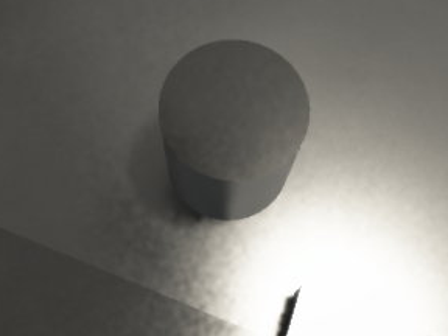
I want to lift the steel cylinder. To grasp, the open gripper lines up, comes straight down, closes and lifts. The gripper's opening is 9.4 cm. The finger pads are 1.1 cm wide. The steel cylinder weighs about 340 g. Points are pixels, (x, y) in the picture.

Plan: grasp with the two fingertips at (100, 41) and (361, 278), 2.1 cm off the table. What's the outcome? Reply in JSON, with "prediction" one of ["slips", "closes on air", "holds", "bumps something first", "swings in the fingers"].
{"prediction": "holds"}
